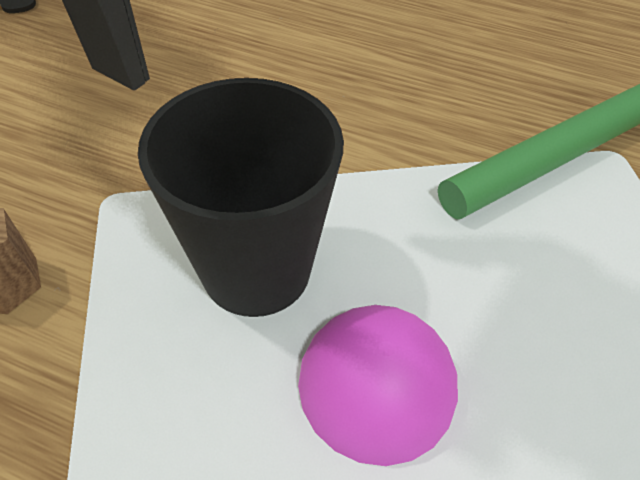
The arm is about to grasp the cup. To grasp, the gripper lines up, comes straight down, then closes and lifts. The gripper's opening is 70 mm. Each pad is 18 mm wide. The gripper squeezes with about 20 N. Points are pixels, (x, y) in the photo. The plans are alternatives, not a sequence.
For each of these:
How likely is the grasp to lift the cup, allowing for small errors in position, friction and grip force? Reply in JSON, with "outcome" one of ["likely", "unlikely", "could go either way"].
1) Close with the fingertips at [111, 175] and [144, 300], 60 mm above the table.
{"outcome": "unlikely"}
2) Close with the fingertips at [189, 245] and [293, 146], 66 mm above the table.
{"outcome": "unlikely"}
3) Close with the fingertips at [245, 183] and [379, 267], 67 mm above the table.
{"outcome": "likely"}
